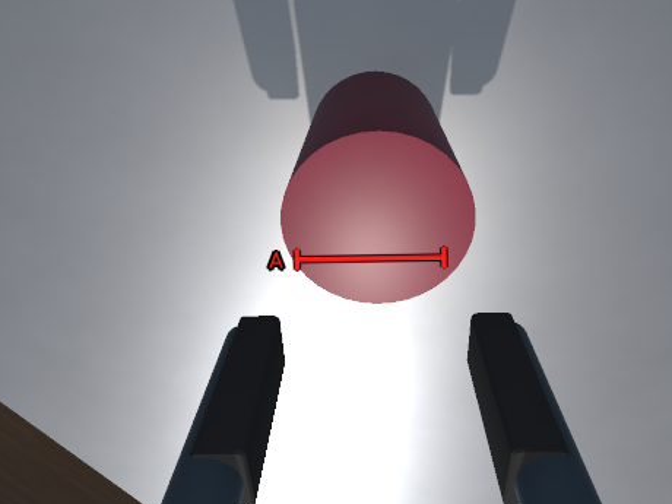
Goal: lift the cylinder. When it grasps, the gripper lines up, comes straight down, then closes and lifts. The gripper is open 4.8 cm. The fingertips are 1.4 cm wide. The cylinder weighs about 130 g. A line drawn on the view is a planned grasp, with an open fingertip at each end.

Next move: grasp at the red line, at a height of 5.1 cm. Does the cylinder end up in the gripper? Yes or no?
No
